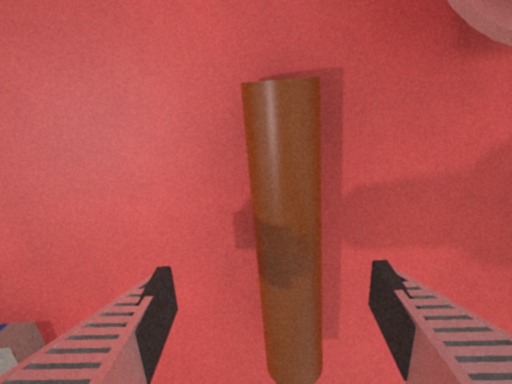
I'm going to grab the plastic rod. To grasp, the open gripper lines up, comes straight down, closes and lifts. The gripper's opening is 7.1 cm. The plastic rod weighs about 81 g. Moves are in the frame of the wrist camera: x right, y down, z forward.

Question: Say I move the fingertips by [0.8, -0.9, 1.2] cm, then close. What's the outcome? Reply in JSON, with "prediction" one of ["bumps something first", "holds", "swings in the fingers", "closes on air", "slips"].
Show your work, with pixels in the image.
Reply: Open fingertips: [202, 257] and [377, 251]
Their height above the table: 2.5 cm
Way in: clear.
The fingers overlap it by 0.4 cm from their tips.
They meet a corner or a slope.
That's too steep for friction to hold.
Answer: {"prediction": "slips"}
